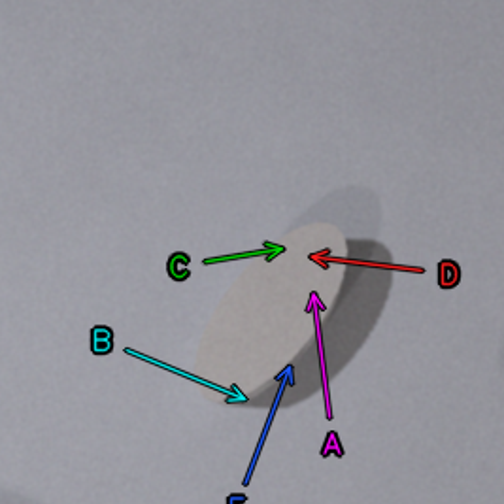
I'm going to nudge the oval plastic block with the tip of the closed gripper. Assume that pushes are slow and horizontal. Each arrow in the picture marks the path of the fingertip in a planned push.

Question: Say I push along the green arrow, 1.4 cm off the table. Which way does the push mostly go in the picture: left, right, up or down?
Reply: right

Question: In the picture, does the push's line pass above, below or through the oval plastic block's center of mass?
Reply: Above it

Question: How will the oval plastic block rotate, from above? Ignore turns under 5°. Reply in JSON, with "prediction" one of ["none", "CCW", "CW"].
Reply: {"prediction": "CW"}
